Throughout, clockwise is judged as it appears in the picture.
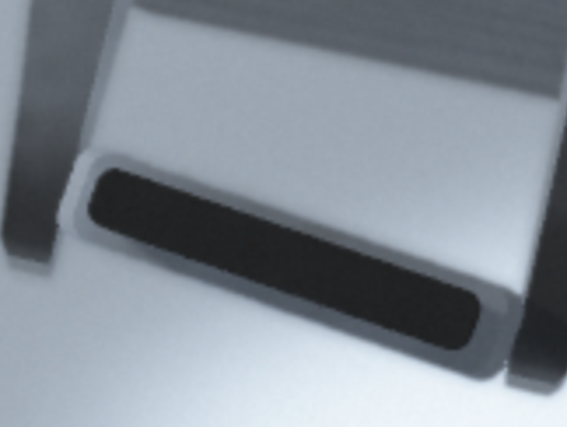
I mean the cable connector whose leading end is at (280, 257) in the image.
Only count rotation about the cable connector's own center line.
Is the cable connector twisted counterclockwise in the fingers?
No
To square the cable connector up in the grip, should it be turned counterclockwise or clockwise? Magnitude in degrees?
6.5° counterclockwise
